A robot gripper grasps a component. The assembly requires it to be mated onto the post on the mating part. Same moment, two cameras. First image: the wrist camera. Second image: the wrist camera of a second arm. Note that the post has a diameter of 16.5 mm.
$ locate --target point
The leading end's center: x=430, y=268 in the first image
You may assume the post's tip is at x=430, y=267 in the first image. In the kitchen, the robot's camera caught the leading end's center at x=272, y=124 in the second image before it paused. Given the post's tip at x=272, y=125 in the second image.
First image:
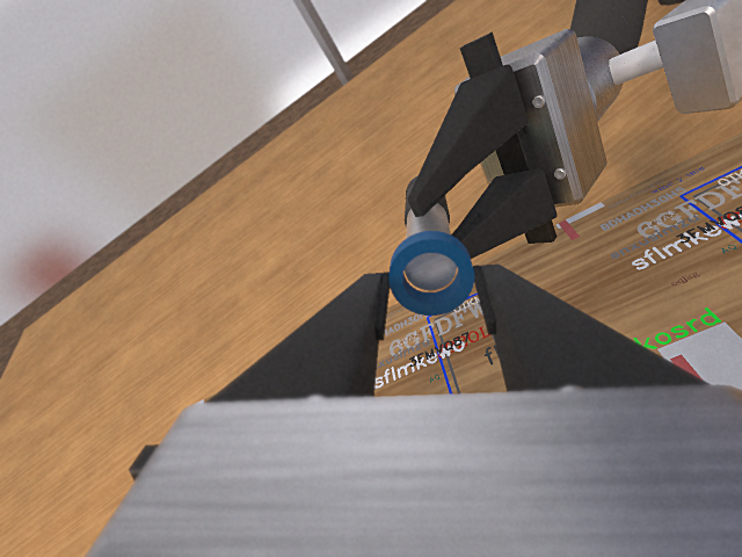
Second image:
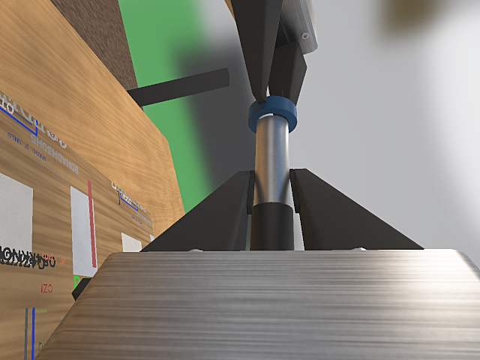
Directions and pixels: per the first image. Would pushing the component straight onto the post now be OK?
Yes. It's lined up and straight, so guide it straight on.
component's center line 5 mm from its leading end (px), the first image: x=430, y=275
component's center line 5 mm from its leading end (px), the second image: x=272, y=116
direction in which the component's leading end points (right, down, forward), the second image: [-0.05, 0.90, -0.43]
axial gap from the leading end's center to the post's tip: 0.9 mm
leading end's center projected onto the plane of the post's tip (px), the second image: x=272, y=125
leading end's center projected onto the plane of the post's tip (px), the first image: x=430, y=267
